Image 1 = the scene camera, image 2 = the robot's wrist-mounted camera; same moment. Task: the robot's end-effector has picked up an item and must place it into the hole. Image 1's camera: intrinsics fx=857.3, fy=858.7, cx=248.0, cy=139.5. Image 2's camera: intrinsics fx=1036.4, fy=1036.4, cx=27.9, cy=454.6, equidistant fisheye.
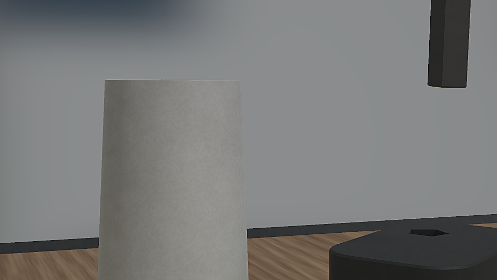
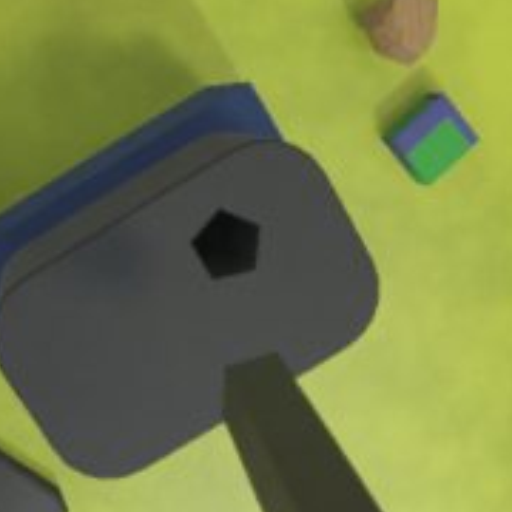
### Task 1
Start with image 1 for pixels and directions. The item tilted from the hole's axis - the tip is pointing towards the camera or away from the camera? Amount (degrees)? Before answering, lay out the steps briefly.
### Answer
If it were straight, the item would be seen about 89° from end-on
It's seen about 86° from end-on
Its rear end leans 89 - 86 = 3° towards the camera, so its tip points away from the camera
Answer: Away, 3°

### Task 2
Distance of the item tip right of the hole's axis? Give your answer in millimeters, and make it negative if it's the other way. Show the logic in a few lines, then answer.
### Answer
Tip at [448, 86], hole at [427, 232]
Gap along the axis ≈ 44.5 mm
Pushed straight in, it lands at [445, 241]
Its miss has a component of 18.1 px right
Scale that way ≈ 3.45 px/mm
Offset = 18.1 / 3.45 = 5.2 mm
Answer: 5.2

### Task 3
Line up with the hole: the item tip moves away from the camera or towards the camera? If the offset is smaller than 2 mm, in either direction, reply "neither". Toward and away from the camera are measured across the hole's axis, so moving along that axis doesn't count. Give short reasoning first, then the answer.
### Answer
Image 1: tip at [448, 86], hole at [427, 232]
Image 2: tip at [259, 391], hole at [227, 245]
Let g be the gap along the axis, d the offset away from image 1's camera, and s the offset to the right in image 1
s ≈ 5.3 mm
In image 1 it looks 41.6 mm out along the axis: 0.98 g + 0.17 d = 41.6
In image 2 it looks 12.9 mm across the axis (down is positive): -1.0 d = 12.9
Solving: g = 44.7 mm, d = -12.9 mm
Answer: Away
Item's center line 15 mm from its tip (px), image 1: [451, 33]
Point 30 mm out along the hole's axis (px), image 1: [429, 134]
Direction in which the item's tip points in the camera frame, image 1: [-0.01, 0.99, 0.13]
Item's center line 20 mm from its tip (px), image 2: [290, 448]
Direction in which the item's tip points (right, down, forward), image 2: [0.02, -0.38, 0.92]
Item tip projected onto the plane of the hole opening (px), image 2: [207, 322]

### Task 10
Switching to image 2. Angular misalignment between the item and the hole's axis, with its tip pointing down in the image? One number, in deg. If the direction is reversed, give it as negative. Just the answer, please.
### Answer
-3

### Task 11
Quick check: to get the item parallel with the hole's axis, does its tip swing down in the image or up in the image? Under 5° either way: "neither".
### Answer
neither
